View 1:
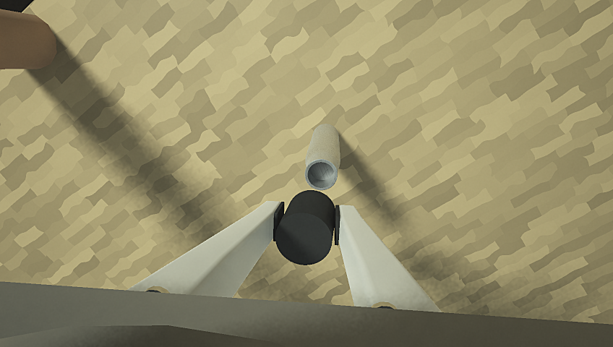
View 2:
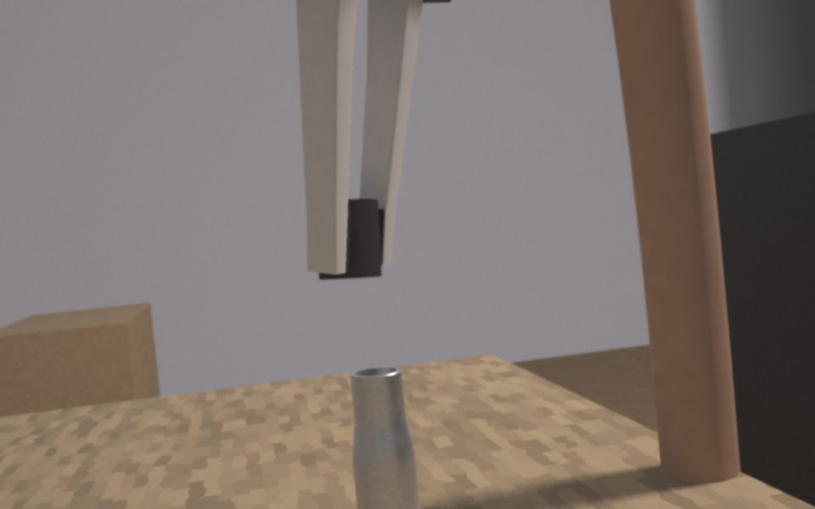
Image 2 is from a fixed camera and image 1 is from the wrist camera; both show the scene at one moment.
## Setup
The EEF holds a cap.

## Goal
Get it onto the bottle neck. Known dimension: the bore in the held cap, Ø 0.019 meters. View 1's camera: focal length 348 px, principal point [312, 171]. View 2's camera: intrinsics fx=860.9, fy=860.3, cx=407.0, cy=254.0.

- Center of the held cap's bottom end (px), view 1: [311, 212]
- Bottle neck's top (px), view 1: [321, 175]
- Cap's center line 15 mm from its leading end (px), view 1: [307, 225]
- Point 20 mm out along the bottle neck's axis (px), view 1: [319, 186]
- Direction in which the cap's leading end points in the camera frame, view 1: [0.12, -0.27, 0.96]
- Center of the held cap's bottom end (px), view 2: [350, 278]
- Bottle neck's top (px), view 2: [375, 371]
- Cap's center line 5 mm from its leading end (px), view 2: [349, 264]
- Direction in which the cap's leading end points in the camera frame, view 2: [0.05, 1.00, 0.00]
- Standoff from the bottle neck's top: 33.9 mm
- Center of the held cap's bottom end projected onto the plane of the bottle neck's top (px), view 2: [359, 370]
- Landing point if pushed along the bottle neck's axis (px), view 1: [315, 188]
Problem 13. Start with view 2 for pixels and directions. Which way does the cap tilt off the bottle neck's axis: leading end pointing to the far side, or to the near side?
Near side
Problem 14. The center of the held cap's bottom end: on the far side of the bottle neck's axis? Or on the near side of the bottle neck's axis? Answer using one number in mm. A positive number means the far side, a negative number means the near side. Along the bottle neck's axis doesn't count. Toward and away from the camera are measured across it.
6.4
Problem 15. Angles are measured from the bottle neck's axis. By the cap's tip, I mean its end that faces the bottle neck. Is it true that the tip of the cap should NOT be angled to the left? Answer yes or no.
yes
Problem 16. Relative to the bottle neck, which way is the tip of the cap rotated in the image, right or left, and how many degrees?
Left, 3 degrees
